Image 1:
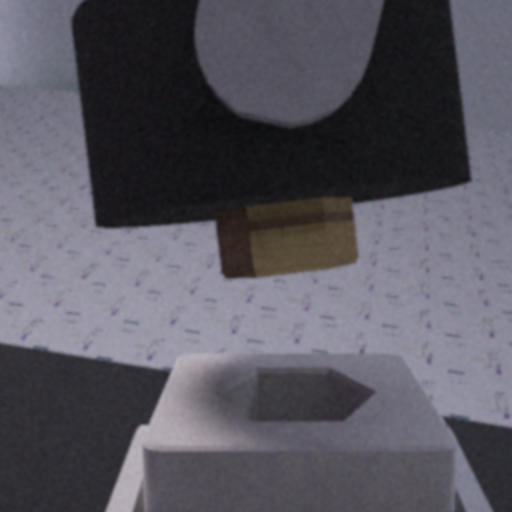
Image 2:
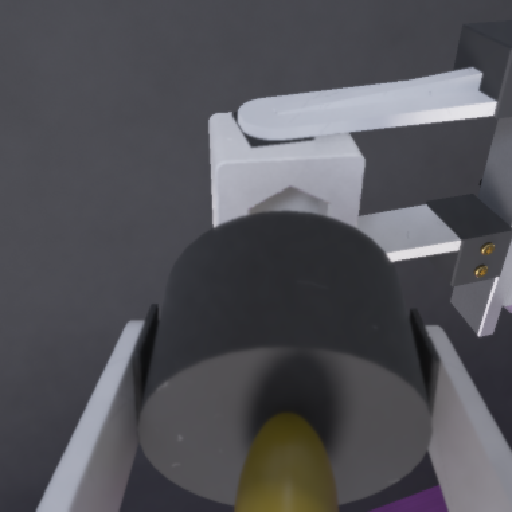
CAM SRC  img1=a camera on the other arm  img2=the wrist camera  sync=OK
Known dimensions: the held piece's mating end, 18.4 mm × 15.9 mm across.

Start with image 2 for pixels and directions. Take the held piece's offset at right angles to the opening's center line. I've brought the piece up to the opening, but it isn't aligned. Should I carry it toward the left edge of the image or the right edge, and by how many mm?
The right edge, 4.0 mm
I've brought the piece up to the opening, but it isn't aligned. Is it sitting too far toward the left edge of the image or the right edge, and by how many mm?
The left edge, 4.0 mm
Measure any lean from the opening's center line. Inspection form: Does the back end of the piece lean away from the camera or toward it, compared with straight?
The back end leans 5° away from the camera.
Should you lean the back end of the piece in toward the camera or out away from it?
toward
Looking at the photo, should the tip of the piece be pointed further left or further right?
It should be pointed further left.
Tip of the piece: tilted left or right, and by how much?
Right by 10°
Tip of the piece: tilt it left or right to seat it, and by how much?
Left by 10°
